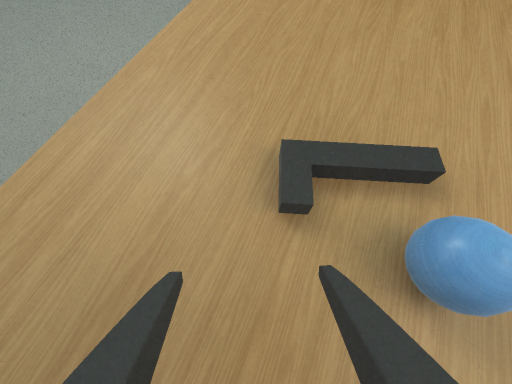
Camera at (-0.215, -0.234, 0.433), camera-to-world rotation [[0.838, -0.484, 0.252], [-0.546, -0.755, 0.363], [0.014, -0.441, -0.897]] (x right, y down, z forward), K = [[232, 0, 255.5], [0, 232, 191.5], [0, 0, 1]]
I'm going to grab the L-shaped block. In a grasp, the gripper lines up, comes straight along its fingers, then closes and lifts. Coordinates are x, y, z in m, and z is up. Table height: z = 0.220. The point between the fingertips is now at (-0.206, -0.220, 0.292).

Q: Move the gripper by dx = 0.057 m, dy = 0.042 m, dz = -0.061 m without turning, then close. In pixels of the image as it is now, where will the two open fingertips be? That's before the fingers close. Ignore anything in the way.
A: (237, 209) and (320, 206)

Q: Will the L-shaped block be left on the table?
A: Yes
